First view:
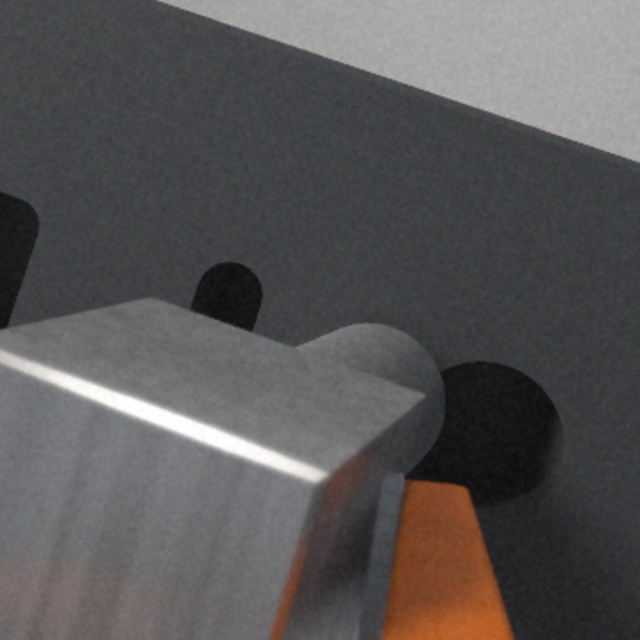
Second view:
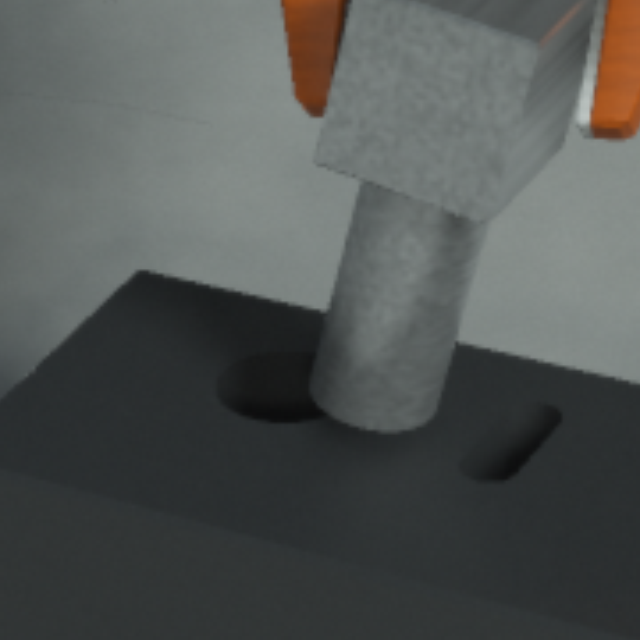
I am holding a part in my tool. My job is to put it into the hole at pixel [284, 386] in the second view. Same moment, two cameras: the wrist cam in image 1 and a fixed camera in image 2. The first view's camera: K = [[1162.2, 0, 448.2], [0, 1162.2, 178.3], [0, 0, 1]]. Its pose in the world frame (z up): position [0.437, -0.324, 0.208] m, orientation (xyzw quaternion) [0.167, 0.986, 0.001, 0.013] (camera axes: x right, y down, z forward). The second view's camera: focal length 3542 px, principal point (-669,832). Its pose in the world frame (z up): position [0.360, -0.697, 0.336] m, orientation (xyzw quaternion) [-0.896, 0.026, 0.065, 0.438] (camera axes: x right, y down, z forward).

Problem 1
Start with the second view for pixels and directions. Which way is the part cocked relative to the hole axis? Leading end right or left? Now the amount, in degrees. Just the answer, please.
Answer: 10° left
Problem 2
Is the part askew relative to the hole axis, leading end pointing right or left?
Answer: Left
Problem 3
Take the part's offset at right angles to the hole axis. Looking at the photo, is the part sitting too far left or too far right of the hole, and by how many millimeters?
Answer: Too far right, 11 mm
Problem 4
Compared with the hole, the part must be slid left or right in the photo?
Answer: Left
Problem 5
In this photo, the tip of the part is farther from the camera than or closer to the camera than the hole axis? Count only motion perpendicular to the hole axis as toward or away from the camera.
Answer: Closer
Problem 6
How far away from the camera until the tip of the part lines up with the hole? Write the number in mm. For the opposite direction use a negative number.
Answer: 6
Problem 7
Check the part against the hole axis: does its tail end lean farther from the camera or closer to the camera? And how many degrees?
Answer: 2° closer
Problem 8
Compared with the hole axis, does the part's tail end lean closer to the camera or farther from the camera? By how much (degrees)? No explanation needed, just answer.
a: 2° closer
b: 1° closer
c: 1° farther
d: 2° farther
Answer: a
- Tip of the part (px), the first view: (370,400)
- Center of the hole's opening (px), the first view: (481,444)
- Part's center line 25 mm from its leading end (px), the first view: (289,455)
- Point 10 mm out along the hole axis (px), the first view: (481,468)
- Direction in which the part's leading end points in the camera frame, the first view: [0.20, 0.00, 0.98]
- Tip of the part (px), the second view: (373,394)
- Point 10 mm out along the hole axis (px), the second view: (286,319)
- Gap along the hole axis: 3 mm
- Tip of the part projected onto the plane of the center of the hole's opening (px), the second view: (372,413)
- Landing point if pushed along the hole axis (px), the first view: (372,394)
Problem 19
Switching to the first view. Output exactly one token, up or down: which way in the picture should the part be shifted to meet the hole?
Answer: down
